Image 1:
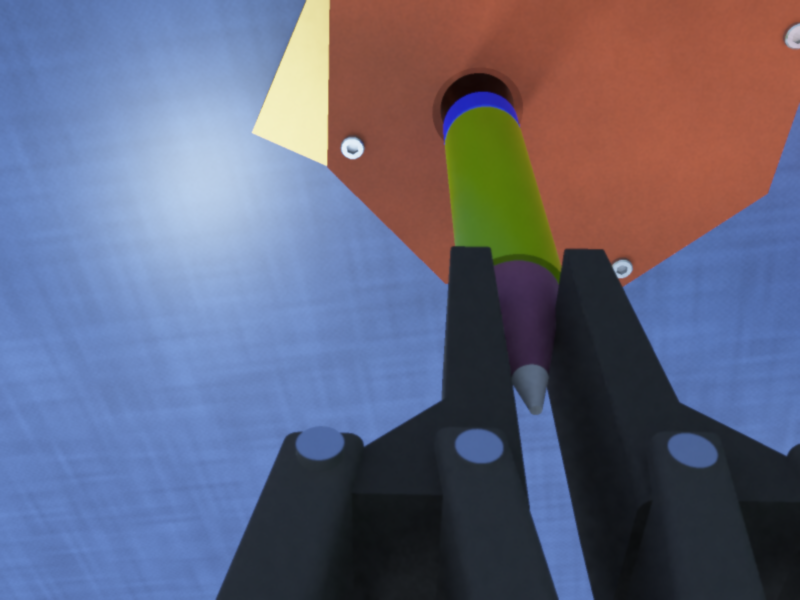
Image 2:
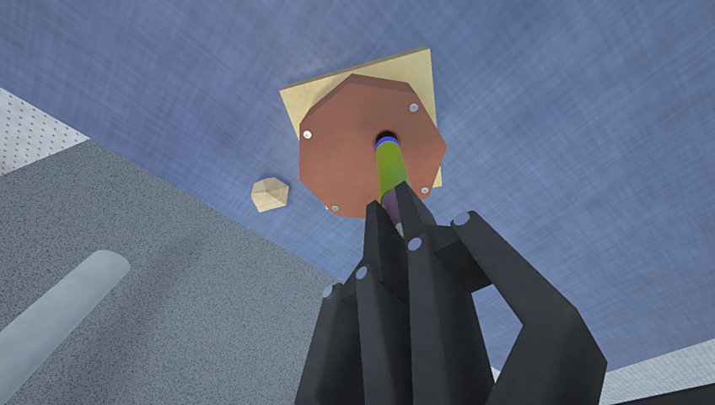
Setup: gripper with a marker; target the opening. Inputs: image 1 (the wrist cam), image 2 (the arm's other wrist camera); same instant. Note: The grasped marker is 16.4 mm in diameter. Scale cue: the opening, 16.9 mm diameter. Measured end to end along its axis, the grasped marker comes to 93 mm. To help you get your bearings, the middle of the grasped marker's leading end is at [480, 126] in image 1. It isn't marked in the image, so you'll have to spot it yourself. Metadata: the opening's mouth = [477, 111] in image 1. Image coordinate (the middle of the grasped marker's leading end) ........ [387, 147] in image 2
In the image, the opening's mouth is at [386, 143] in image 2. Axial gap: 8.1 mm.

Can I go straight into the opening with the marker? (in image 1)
Yes. It's lined up and straight, so guide it straight in.
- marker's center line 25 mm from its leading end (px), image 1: [490, 176]
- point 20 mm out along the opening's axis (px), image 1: [484, 148]
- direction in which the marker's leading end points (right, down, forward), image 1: [0.01, -0.56, 0.83]
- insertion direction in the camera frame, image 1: [0.01, -0.57, 0.82]
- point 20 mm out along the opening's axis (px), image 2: [388, 154]
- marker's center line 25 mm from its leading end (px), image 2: [390, 163]
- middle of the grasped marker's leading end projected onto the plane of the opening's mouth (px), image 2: [386, 143]
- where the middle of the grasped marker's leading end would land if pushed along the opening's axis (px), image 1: [477, 112]
